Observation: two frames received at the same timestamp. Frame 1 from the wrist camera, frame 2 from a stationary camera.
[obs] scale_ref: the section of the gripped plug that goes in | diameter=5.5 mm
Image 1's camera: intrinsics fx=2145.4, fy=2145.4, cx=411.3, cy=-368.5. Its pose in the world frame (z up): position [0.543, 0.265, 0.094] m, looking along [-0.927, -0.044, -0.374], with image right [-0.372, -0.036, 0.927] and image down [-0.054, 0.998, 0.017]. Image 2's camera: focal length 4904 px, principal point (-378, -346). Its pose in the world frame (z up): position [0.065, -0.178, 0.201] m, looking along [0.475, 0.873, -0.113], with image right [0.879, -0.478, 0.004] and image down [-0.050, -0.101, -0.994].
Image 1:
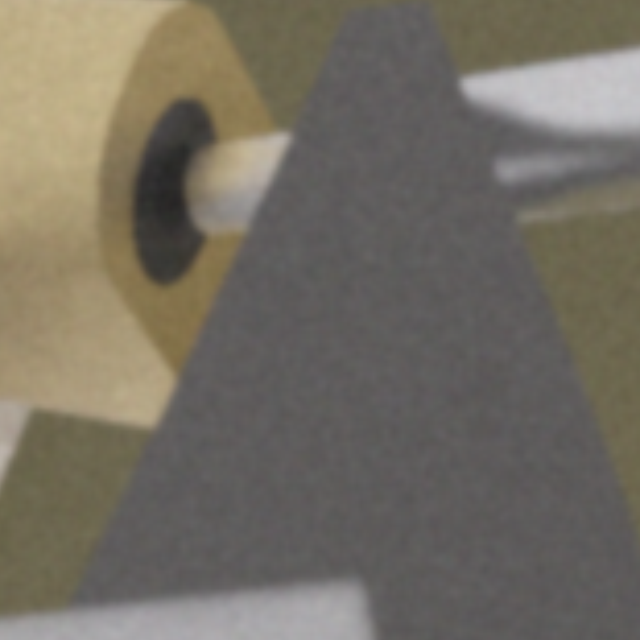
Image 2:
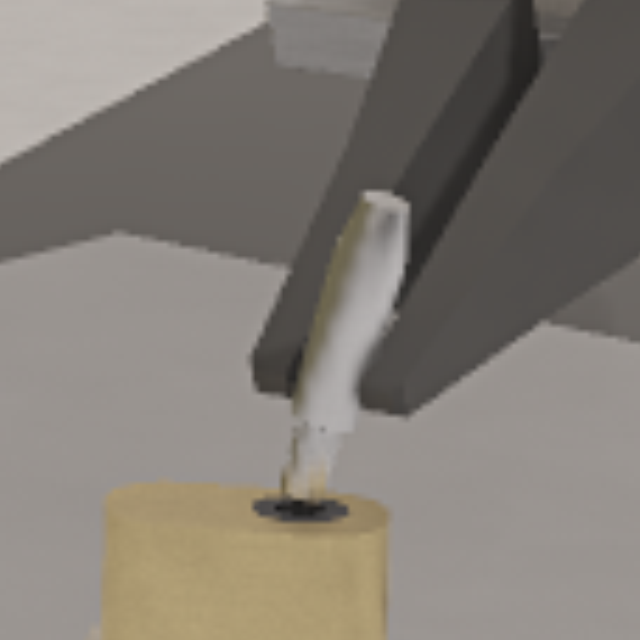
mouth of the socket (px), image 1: (177, 190)
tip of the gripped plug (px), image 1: (200, 191)
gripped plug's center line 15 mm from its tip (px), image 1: (400, 162)
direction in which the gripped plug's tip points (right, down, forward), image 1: [-0.86, 0.24, 0.46]
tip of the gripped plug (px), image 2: (299, 496)
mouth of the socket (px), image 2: (300, 509)
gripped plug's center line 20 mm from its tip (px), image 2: (342, 350)
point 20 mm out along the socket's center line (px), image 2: (303, 349)
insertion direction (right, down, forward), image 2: [0.00, 0.99, 0.11]
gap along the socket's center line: 1.6 mm
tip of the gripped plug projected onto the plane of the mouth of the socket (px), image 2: (299, 509)
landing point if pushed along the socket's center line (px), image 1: (178, 188)

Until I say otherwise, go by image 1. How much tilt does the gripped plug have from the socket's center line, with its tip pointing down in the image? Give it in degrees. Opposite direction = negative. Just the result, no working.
12.3

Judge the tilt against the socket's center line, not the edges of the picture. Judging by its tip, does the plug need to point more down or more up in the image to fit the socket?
up

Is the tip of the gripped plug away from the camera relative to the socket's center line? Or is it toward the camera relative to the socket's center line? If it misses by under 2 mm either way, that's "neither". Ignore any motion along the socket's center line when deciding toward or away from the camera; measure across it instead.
neither

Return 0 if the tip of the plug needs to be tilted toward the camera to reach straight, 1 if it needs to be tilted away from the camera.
0

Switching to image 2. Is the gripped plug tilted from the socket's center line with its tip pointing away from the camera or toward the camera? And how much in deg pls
away, 7.6 degrees
